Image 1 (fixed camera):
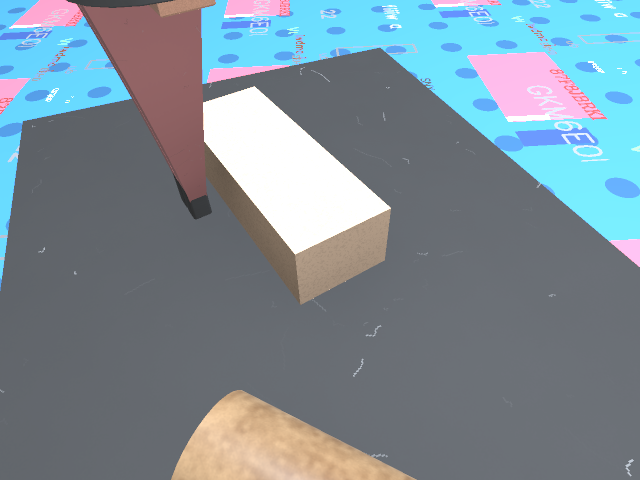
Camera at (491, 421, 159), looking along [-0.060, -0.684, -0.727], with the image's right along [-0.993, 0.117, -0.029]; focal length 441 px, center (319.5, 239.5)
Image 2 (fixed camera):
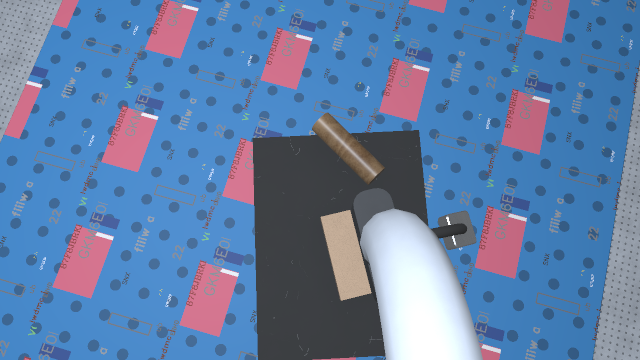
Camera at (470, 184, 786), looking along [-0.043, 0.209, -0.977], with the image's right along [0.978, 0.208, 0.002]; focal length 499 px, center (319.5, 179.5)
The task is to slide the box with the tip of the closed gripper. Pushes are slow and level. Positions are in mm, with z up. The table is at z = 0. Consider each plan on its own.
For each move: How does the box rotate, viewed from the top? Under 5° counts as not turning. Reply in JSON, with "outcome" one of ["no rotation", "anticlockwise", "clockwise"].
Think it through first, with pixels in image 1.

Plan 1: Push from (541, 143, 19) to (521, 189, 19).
Center of mass: (274, 179)
Path: (201, 87) to (230, 123)
The line of the push goes through the center of mass.
That leaves almost no lever to turn it.
Answer: {"outcome": "no rotation"}

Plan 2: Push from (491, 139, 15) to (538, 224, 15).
Center of mass: (274, 179)
Path: (278, 85) to (197, 169)
Looking along the push, its line passes 43 mm right of the center of mass.
Pushing on the right turns it counterclockwise.
Answer: {"outcome": "anticlockwise"}

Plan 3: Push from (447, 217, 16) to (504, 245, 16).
Center of mass: (274, 179)
Path: (363, 143) to (261, 184)
The line of the push goes through the center of mass.
That leaves almost no lever to turn it.
Answer: {"outcome": "no rotation"}

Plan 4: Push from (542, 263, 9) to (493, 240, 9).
Center of mass: (274, 179)
Path: (187, 228) to (284, 187)
The line of the push goes through the center of mass.
That leaves almost no lever to turn it.
Answer: {"outcome": "no rotation"}

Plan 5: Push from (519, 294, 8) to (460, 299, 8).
Center of mass: (274, 179)
Path: (234, 273) to (369, 267)
Looking along the push, its line passes 54 mm right of the center of mass.
Pushing on the right turns it counterclockwise.
Answer: {"outcome": "anticlockwise"}

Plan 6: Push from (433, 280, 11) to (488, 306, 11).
Center of mass: (274, 179)
Path: (417, 226) to (305, 283)
Looking along the push, its line passes 63 mm left of the center of mass.
Pushing on the left turns it clockwise.
Answer: {"outcome": "clockwise"}
